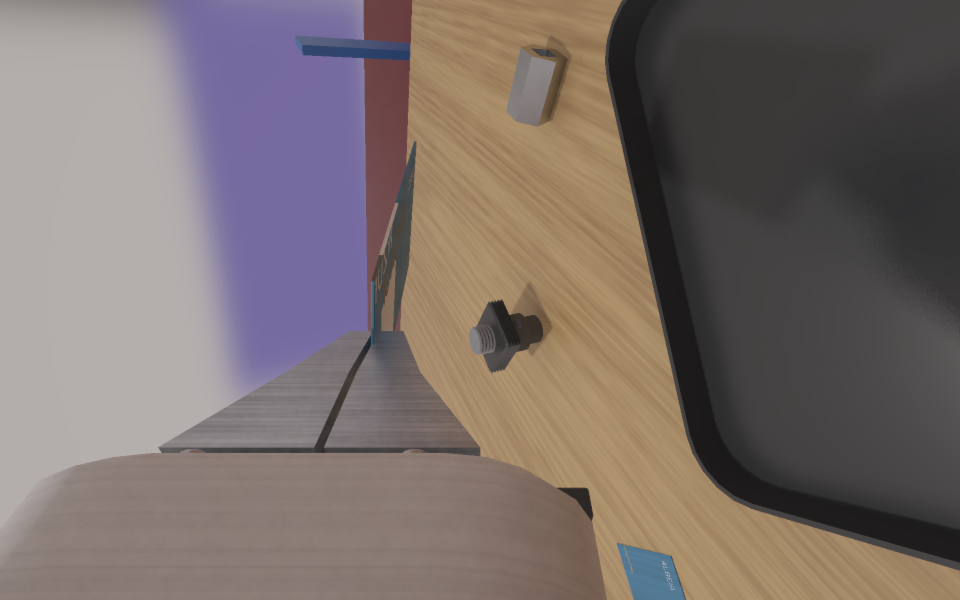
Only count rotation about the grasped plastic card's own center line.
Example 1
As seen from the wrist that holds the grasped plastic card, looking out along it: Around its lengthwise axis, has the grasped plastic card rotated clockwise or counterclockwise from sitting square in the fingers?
clockwise
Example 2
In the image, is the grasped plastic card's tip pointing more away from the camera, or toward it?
away
